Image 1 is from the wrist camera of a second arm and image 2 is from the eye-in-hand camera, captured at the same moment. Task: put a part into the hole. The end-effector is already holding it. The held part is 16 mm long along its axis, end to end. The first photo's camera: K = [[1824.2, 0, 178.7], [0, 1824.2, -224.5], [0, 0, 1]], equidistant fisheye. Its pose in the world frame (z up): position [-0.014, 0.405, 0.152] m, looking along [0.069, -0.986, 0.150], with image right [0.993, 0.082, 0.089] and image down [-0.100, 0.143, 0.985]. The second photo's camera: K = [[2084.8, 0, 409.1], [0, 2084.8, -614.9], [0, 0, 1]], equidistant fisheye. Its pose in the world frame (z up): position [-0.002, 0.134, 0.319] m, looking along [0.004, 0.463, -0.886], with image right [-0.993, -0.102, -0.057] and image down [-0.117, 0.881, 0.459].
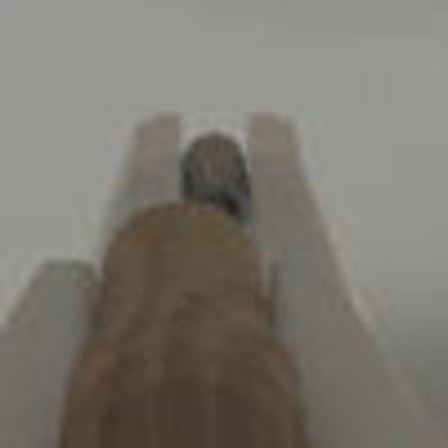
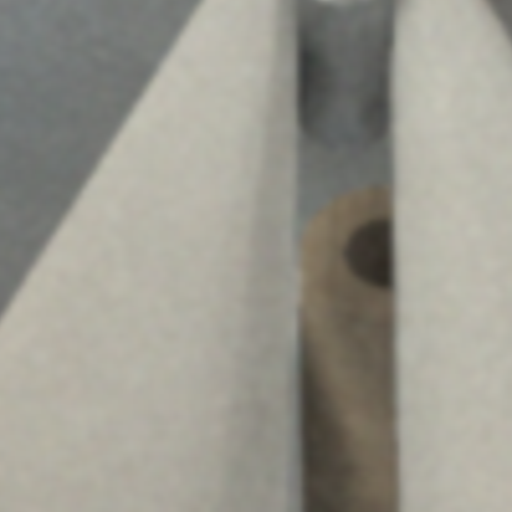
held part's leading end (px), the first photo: [217, 212]
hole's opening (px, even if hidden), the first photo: [182, 276]
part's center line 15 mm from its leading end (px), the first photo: [214, 166]
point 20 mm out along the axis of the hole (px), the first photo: [181, 204]
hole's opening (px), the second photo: [388, 252]
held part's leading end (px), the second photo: [344, 116]
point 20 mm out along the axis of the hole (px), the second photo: [392, 94]
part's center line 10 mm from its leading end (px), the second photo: [345, 26]
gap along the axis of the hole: 17.4 mm
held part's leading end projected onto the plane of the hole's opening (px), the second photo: [344, 252]
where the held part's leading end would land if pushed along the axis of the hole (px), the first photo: [222, 274]
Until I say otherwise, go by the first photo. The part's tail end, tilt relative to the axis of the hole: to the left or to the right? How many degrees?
0°
